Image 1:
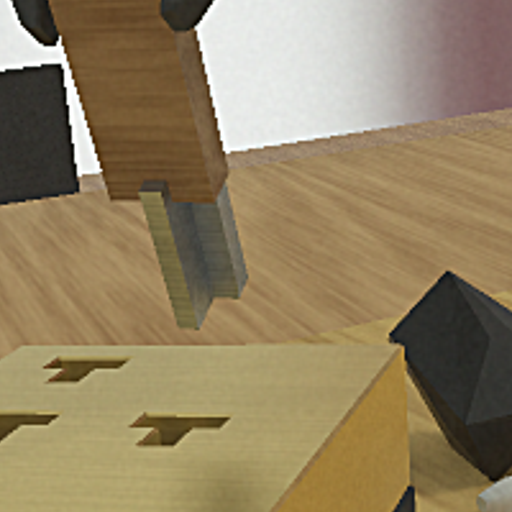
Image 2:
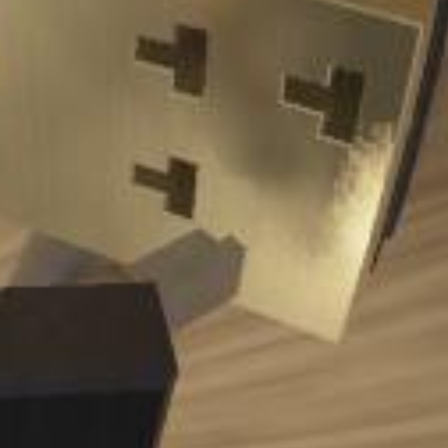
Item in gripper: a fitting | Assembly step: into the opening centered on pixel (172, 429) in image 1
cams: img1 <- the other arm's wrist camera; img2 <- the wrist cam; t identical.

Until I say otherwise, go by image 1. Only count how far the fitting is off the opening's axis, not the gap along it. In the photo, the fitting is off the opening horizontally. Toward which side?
The right side
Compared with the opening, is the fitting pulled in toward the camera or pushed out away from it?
Pushed out
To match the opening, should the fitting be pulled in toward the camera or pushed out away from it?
Pulled in
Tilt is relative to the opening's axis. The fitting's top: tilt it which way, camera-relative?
Away from the camera.
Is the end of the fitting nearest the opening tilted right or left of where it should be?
right
